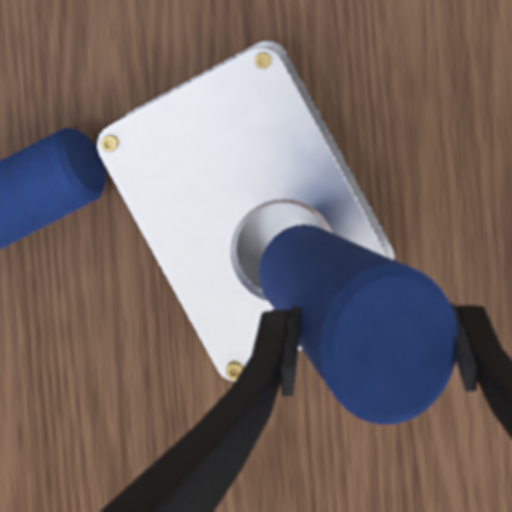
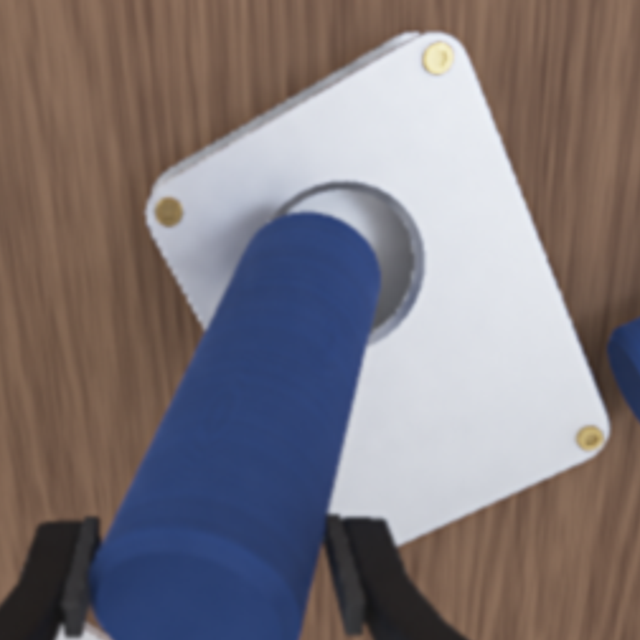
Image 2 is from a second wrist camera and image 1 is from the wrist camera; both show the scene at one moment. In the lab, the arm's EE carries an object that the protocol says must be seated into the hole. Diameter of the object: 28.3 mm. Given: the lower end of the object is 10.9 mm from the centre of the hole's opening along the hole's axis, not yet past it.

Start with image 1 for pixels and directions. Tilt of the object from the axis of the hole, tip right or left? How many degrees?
left, 11 deg
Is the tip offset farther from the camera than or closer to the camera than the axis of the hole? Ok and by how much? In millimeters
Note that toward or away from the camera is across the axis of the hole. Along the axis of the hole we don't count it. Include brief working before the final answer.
Image 1: tip at [301, 268], hole at [282, 251]
Image 2: tip at [310, 275], hole at [338, 270]
Let g be the gap along the axis, d the offset away from image 1's camera, and s the offset to the right in image 1
s ≈ 7.2 mm
In image 1 it looks 4.0 mm out along the axis: 0.38 g + 0.92 d - 0.03 s = 4.0
In image 2 it looks -2.3 mm out along the axis: 0.24 g - 0.7 d - 0.68 s = -2.3
Solving: g = 11.0 mm, d = 0.1 mm
=> farther, 0.1 mm
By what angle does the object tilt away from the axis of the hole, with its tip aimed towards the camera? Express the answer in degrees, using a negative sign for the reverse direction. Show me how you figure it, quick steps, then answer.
Tip at [301, 268]
50 mm back along its center line: [336, 297]
If it were straight, that would be at [289, 353]
The difference has a component of 56.9 px closer to the camera
At about 3.9 px/mm, that's 56.9 / 3.9 = 14.6 mm
Its tail end leans asin(14.6 / 50) = 17° that way, so its tip points farther from the camera
=> -17
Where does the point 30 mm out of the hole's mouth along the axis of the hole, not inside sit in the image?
[273, 291]
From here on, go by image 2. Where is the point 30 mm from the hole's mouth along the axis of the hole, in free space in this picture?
[359, 304]
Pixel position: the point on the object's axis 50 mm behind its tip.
[261, 414]
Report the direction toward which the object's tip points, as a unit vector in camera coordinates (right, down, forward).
[0.25, -0.63, 0.73]
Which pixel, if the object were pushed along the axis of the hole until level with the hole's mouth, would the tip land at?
[305, 264]
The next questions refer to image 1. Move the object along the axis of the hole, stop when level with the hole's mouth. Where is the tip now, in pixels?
[303, 255]
